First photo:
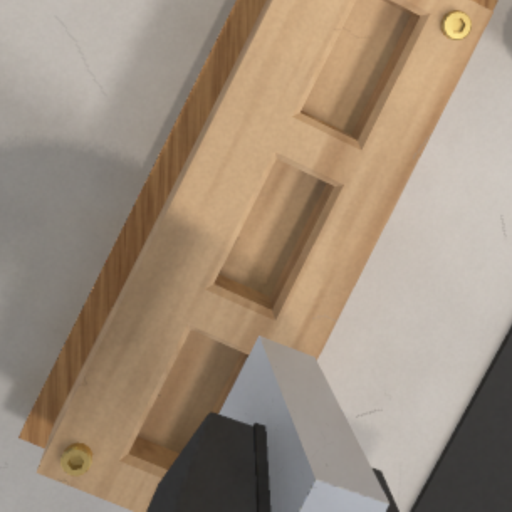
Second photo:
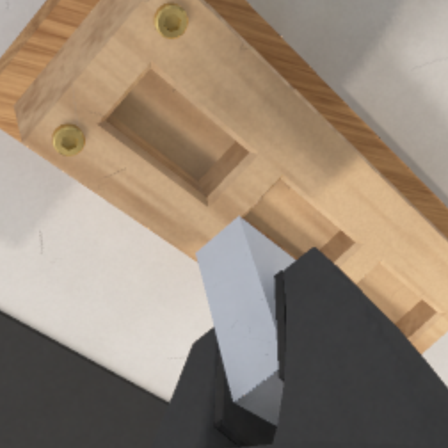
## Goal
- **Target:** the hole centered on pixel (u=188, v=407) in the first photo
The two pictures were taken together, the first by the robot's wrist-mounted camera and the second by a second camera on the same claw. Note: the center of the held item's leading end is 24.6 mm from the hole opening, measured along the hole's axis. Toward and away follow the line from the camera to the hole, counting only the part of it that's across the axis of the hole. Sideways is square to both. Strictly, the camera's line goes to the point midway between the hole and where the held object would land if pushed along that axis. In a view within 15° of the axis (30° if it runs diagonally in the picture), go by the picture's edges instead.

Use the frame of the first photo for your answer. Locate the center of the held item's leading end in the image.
[251, 414]
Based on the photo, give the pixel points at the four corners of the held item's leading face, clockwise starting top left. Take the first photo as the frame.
[258, 335], [314, 356], [245, 492], [187, 474]
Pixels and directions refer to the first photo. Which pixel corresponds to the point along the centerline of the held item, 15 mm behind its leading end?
[272, 479]
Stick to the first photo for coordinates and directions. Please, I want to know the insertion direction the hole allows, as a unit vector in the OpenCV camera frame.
[-0.11, -0.07, 0.99]
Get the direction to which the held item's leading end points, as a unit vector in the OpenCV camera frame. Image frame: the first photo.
[-0.24, -0.14, 0.96]
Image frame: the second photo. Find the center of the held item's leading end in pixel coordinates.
[262, 268]
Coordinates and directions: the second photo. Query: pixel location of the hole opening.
[182, 139]
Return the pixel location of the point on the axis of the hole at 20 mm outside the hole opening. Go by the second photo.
[212, 193]
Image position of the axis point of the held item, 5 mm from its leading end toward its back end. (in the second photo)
[269, 287]
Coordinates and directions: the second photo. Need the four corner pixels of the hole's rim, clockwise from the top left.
[152, 70], [251, 155], [208, 200], [106, 123]
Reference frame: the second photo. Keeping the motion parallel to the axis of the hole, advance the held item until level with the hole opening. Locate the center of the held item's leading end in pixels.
[222, 198]
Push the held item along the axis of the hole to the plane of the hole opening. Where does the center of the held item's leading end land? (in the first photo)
[244, 343]
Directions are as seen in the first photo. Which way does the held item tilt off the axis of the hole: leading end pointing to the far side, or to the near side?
Near side
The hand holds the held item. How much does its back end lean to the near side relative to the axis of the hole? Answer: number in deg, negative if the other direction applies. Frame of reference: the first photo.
-4
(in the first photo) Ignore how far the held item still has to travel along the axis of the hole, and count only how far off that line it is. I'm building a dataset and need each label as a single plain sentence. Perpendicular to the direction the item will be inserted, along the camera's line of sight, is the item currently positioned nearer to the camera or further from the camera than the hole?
It is positioned nearer to the camera.
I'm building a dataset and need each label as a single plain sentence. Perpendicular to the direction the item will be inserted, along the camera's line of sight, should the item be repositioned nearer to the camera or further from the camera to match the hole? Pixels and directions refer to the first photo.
It should be repositioned further from the camera.
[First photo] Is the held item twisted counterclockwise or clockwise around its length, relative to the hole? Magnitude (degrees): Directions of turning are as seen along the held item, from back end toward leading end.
0 degrees
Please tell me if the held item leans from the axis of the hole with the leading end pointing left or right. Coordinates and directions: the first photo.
Left
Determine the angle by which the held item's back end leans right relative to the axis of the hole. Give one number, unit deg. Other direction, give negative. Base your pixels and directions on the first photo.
7
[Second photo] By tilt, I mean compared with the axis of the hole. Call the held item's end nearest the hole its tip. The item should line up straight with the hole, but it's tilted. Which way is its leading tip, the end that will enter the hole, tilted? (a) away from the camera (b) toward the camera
b
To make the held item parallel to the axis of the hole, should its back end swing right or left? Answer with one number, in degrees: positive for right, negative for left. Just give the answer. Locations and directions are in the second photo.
8
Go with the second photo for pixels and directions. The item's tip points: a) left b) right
b
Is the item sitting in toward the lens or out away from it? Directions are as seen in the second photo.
out
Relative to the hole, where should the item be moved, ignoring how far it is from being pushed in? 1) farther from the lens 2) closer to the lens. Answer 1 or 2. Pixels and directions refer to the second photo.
2
